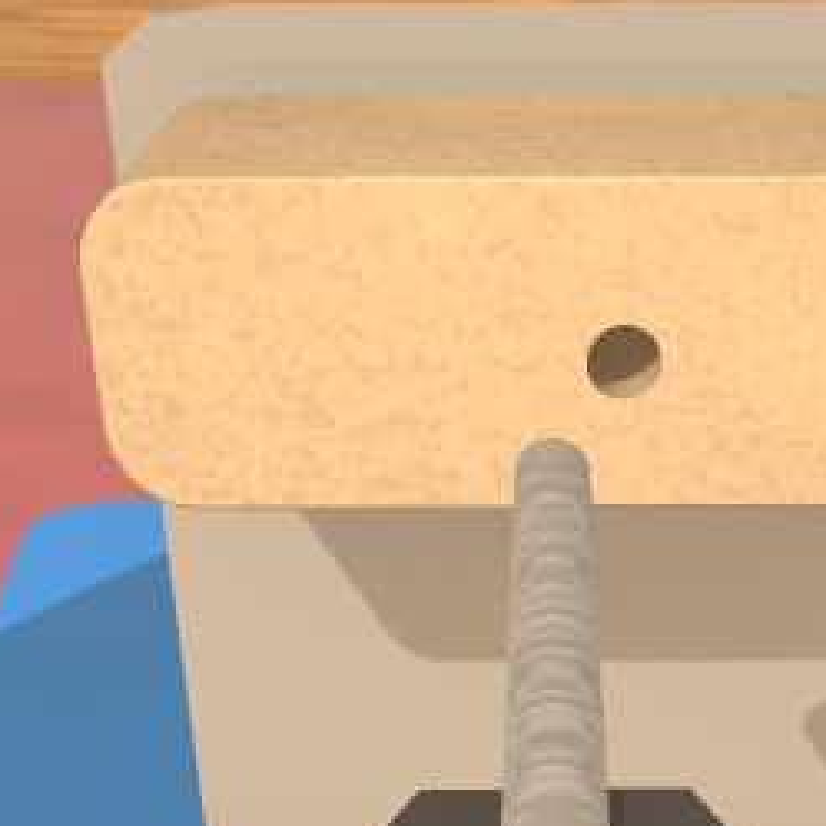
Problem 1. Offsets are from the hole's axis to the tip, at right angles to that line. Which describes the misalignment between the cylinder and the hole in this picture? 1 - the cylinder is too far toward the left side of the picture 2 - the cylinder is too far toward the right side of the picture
1

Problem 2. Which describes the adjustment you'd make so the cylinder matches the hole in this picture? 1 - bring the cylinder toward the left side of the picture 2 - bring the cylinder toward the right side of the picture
2

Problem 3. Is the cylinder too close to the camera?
No.

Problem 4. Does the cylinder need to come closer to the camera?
Yes.

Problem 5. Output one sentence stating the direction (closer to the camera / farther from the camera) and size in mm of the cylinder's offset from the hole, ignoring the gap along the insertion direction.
The cylinder is 2 mm farther from the camera.
